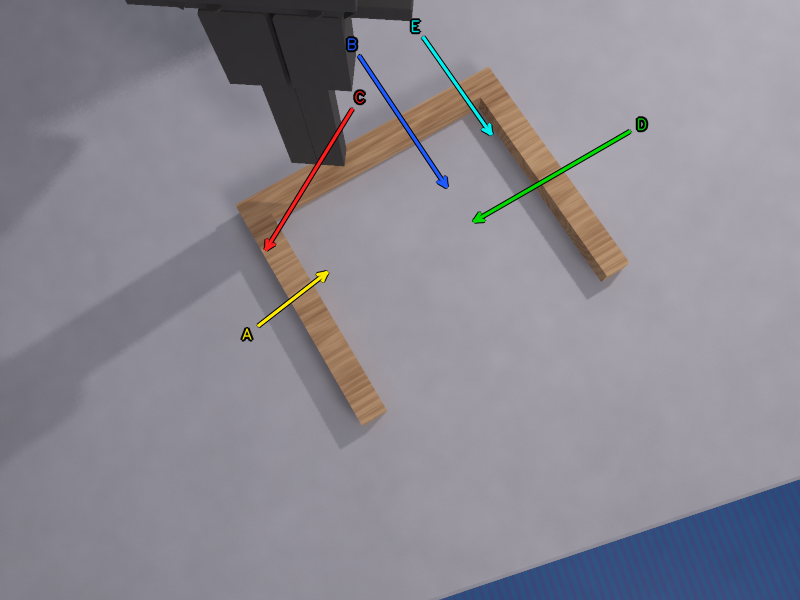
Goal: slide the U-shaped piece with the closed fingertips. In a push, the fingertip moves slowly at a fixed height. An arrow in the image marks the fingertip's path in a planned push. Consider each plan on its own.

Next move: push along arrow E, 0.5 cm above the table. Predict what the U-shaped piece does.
It slides, and turns clockwise by about 15° (seen from above).

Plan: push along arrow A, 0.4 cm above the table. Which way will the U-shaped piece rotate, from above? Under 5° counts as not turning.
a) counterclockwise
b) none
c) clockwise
b
